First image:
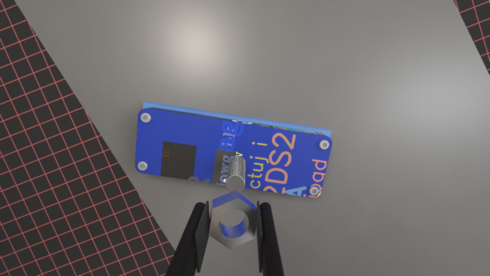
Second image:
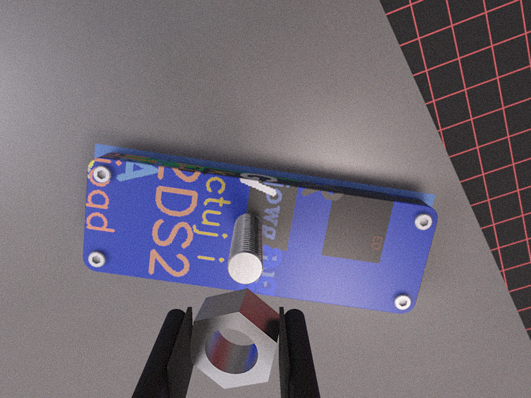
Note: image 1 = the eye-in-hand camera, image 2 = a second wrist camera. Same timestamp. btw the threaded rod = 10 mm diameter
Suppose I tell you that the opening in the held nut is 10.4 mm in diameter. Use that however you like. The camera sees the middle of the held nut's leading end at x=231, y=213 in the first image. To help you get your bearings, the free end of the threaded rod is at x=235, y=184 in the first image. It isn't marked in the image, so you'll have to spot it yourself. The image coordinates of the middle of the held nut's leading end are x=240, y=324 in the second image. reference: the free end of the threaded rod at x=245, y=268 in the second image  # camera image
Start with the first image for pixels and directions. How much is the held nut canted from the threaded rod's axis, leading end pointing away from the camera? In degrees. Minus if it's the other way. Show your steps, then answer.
Leading end at x=231, y=213
10 mm back along its center line: x=234, y=225
If it were straight, that would be at x=229, y=228
The difference has a component of 2.9 px towards the camera
At about 2.7 px/mm, that's 2.9 / 2.7 = 1.1 mm
Its rear end leans asin(1.1 / 10) = 6° that way, so its leading end points away from the camera
=> 6
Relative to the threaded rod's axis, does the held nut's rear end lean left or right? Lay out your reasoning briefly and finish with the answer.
Leading end at x=231, y=213
10 mm back along its center line: x=234, y=225
If it were straight, that would be at x=229, y=228
The difference has a component of 4.7 px right
At about 2.98 px/mm, that's 4.7 / 2.98 = 1.6 mm
Its rear end leans asin(1.6 / 10) = 9° that way, so its leading end points left
=> right
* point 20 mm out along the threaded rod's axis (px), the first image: x=232, y=203
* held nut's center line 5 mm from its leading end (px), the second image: x=235, y=340
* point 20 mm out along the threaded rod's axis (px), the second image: x=242, y=304
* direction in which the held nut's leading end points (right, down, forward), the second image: [0.17, -0.33, 0.93]
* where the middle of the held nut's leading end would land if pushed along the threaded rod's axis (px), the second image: x=245, y=268
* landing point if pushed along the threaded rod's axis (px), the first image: x=235, y=184
